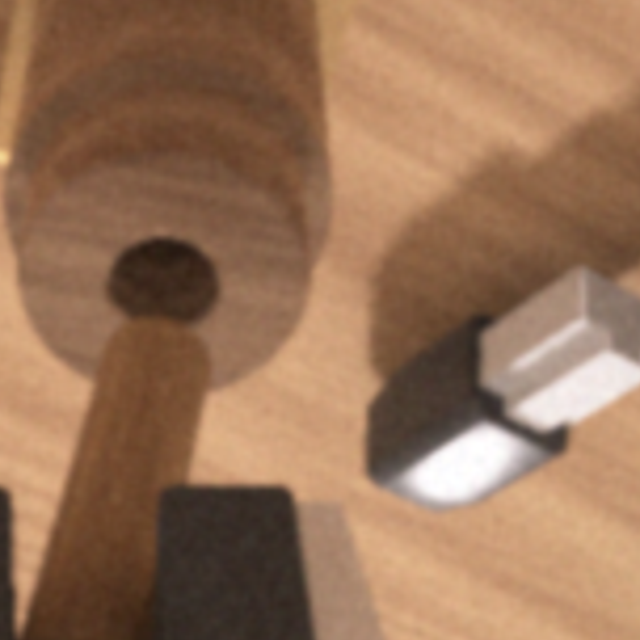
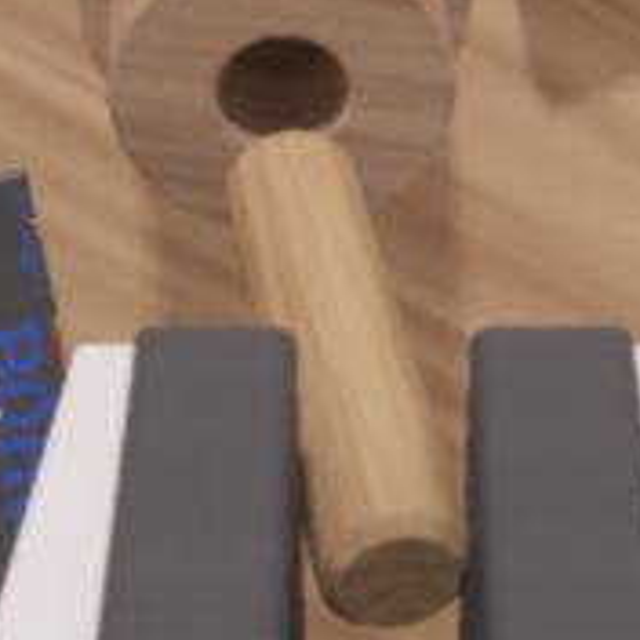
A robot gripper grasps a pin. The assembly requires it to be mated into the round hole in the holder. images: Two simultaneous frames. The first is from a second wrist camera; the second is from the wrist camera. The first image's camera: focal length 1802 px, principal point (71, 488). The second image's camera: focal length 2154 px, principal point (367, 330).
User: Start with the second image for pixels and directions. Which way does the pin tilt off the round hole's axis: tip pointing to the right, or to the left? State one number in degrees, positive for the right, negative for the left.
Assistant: -7

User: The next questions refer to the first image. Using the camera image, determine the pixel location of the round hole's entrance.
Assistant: (162, 285)

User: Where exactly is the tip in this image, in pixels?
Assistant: (159, 355)

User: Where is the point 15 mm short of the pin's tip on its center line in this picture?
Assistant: (123, 496)

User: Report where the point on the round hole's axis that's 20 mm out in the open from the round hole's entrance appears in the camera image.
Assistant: (153, 461)

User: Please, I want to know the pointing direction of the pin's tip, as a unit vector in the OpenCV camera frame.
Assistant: [0.18, -0.63, 0.76]

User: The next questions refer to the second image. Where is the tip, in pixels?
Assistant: (288, 178)

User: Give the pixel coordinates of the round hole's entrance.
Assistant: (283, 95)

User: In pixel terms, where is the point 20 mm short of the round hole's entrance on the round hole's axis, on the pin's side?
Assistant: (297, 305)

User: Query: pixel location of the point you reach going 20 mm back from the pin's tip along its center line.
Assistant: (351, 408)

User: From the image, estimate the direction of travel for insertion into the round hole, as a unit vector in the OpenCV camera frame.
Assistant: [-0.07, -0.63, 0.77]

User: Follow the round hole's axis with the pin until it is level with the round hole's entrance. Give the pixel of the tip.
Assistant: (282, 95)

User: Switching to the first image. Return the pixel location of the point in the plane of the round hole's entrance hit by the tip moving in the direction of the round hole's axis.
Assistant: (162, 286)
